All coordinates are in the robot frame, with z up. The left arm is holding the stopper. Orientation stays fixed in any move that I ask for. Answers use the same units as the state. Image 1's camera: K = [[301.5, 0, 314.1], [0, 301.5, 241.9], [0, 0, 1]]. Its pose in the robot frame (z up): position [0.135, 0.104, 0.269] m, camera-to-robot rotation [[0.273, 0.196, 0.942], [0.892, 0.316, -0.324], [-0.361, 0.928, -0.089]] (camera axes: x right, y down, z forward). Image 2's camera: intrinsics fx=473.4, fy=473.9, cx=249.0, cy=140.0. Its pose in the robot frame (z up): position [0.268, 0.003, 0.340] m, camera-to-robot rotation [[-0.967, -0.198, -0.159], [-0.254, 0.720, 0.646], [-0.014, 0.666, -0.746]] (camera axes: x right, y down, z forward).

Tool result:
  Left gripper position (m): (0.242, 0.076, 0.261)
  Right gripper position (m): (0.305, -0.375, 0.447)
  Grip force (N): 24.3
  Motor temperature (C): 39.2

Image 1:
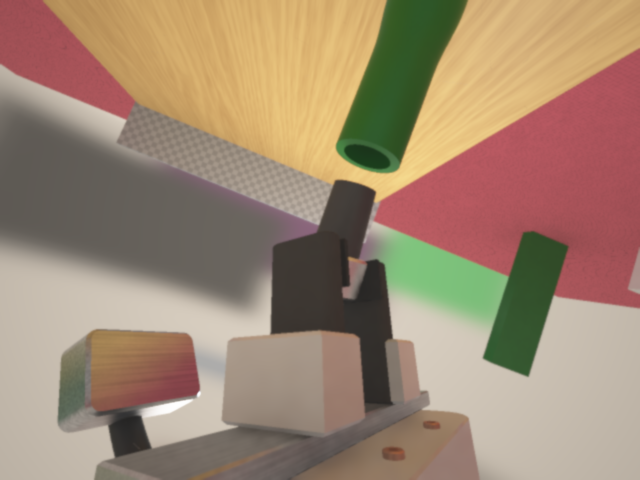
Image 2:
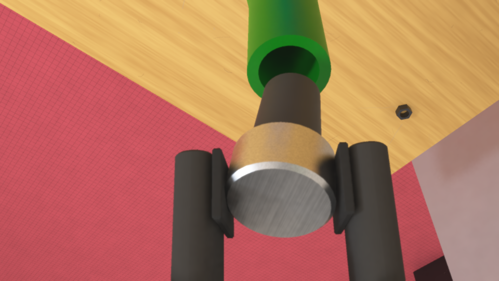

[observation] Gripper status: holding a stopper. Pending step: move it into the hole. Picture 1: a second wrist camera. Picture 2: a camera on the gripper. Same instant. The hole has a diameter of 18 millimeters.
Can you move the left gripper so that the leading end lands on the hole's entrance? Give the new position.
(0.242, 0.076, 0.249)
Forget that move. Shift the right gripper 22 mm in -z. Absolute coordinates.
(0.305, -0.375, 0.425)
